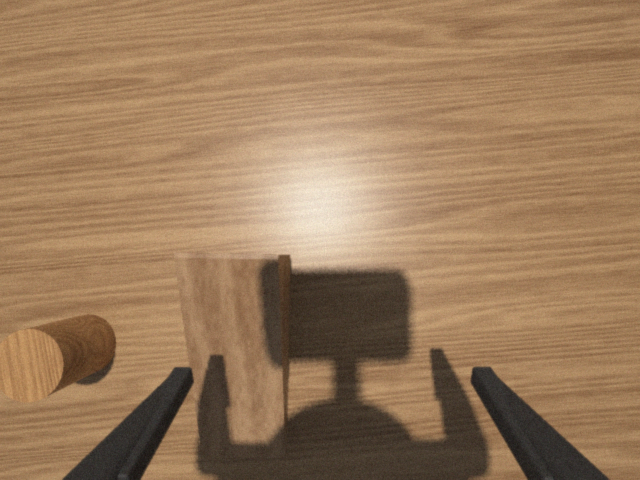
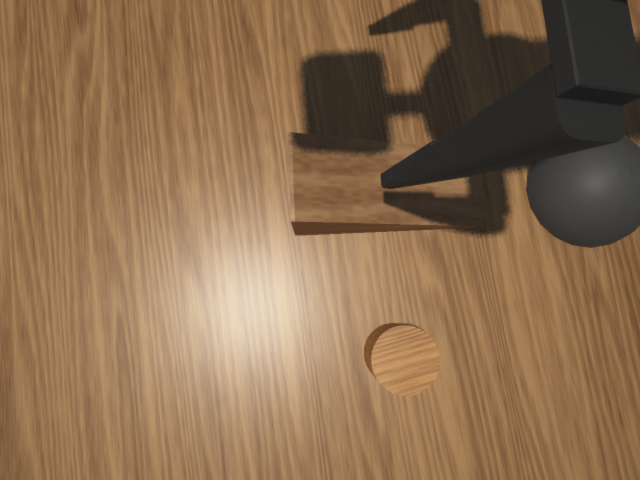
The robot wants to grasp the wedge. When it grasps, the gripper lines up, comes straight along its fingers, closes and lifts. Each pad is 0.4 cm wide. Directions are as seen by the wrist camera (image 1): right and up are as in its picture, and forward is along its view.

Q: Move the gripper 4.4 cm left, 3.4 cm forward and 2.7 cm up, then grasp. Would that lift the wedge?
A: Yes.
